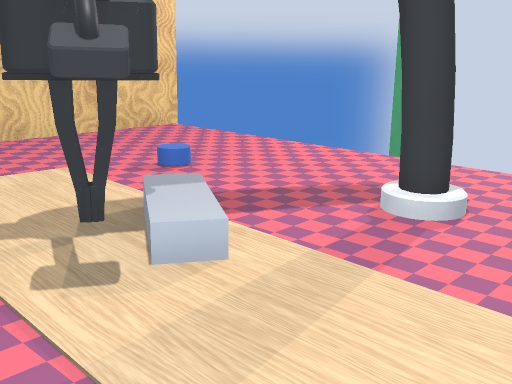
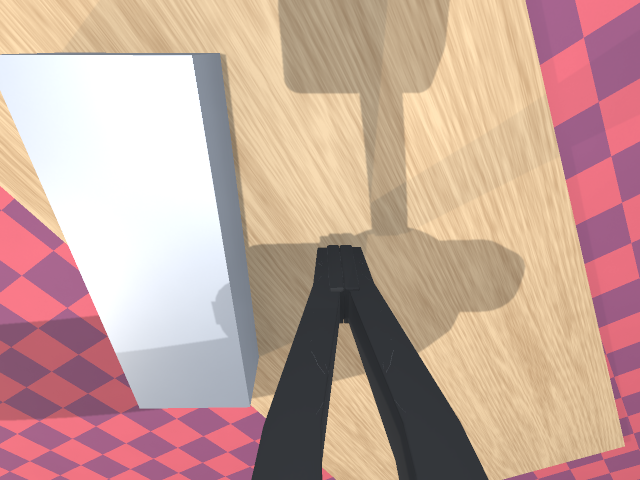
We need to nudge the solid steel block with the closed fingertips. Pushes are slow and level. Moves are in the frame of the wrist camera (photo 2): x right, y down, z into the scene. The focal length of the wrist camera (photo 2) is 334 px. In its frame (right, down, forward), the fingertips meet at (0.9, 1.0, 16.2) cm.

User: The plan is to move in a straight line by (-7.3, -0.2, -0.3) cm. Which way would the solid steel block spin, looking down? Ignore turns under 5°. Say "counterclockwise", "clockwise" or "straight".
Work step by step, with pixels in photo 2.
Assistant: The push goes from (338, 261) to (186, 256).
In photo 2, it goes mostly left.
The center of mass is at (172, 262). Projected to the push's height, it's at (175, 257).
The push's line passes through the center of mass.
Pushing left, through the center of mass, slides it with almost no turn.
Answer: straight

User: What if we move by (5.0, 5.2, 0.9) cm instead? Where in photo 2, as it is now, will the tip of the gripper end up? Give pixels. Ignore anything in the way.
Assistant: (434, 361)

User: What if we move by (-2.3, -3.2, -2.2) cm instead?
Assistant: (287, 188)

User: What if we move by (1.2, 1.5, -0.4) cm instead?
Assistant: (365, 294)

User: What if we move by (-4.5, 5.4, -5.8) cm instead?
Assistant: (202, 446)

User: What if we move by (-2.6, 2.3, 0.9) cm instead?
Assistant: (287, 304)
